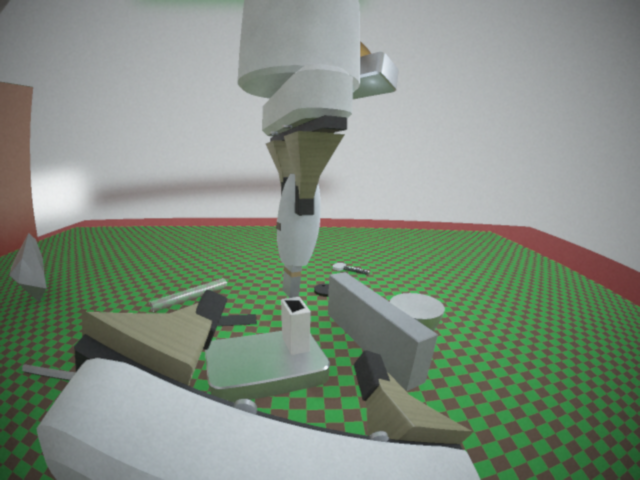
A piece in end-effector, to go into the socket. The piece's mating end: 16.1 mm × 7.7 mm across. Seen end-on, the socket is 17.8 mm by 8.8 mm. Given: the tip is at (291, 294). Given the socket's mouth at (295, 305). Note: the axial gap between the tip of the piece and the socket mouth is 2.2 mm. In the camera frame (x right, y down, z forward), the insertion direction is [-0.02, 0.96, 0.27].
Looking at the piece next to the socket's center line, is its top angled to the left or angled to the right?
right
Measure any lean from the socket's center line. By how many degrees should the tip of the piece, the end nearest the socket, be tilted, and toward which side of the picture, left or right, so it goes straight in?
5.6° to the right
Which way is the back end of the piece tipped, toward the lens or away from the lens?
Away from the lens
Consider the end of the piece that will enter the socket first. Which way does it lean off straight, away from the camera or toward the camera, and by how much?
Toward the camera, 6.1°
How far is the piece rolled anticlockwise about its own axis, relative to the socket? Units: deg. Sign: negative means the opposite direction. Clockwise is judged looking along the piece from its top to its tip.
+1.3
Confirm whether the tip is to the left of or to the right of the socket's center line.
left
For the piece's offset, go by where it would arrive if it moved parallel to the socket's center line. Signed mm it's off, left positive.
2.6 mm
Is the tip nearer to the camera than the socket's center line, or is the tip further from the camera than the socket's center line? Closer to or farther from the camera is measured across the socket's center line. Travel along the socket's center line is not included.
further
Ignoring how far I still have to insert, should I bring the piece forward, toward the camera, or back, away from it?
I should bring it forward.
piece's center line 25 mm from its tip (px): (294, 257)
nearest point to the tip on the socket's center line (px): (295, 302)
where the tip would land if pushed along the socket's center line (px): (291, 297)
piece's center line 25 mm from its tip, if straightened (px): (290, 258)
